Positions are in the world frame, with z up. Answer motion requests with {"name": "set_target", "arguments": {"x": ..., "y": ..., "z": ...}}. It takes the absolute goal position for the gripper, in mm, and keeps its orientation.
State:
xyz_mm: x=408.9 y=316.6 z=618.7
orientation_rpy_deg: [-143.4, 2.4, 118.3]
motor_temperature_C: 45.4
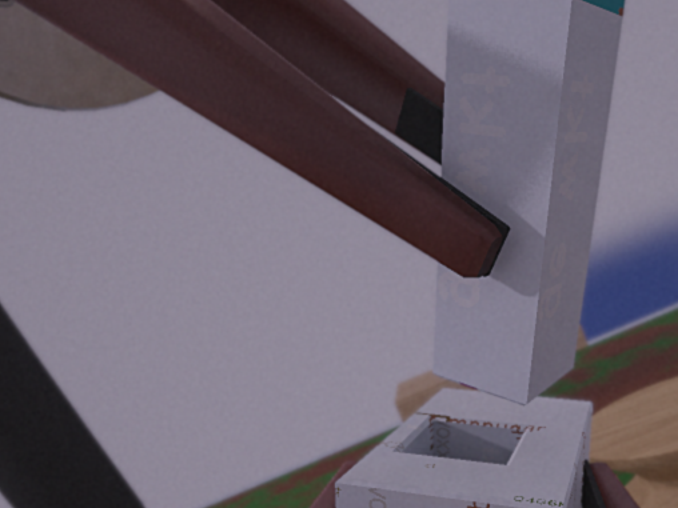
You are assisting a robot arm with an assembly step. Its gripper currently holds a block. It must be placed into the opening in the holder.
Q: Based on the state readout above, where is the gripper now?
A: x=408.9 y=316.6 z=618.7

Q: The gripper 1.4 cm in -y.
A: {"name": "set_target", "arguments": {"x": 408.9, "y": 302.6, "z": 618.7}}
